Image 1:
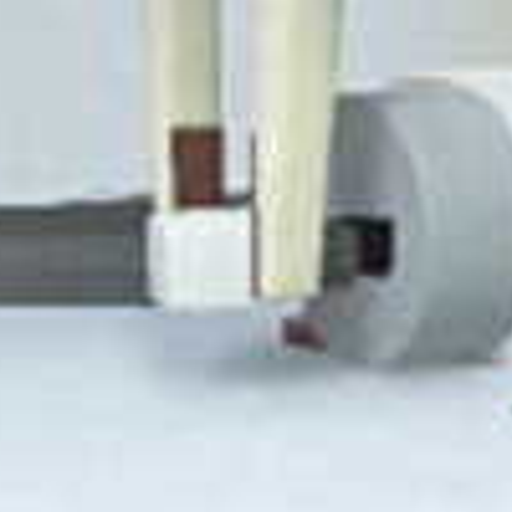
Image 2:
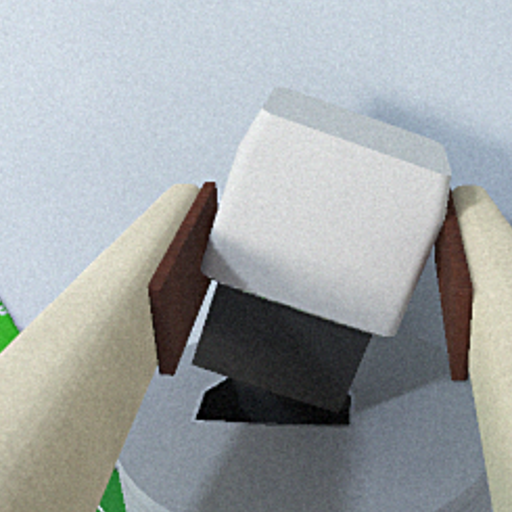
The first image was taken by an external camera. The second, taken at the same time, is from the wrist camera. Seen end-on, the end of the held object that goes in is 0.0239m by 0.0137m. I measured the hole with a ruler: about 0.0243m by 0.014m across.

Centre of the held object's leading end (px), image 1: x=347, y=253
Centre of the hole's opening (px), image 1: x=366, y=247
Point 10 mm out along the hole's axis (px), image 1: x=327, y=250
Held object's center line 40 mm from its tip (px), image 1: x=167, y=262
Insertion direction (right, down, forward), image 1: [0.82, -0.13, 0.55]
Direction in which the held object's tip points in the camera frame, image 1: [0.97, -0.08, 0.25]
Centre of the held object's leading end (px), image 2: x=270, y=368
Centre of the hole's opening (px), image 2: x=276, y=399
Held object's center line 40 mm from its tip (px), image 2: x=353, y=142
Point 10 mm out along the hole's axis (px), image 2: x=273, y=346
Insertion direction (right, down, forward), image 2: [0.00, 0.96, 0.27]
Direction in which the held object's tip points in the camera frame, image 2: [-0.34, 0.91, 0.25]
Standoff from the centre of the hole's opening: 5.5 mm
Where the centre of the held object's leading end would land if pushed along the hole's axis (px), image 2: x=271, y=396
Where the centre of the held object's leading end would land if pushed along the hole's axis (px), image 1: x=368, y=251
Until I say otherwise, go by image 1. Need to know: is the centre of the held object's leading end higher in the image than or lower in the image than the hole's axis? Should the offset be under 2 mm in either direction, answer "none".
none
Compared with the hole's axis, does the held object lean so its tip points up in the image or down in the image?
Down
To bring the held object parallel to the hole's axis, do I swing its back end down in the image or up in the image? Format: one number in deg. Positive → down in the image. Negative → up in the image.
2.1
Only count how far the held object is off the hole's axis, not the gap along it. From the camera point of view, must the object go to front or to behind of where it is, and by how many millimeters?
To behind, 0.7 mm
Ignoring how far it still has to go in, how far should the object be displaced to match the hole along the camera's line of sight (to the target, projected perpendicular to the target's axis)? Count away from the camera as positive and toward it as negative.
+0.7 mm
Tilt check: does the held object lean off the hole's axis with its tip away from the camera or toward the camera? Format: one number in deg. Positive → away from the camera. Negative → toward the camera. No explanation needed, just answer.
-19.8
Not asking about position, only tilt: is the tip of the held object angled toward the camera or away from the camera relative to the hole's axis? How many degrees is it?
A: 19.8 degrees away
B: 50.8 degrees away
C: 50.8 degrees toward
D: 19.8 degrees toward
D
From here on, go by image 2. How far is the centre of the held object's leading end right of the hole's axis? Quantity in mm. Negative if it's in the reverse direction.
-0.7
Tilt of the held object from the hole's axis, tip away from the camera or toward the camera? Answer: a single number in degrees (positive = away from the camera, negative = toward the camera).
2.8
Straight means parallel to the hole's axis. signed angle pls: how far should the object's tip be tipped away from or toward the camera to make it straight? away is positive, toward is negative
-2.8°
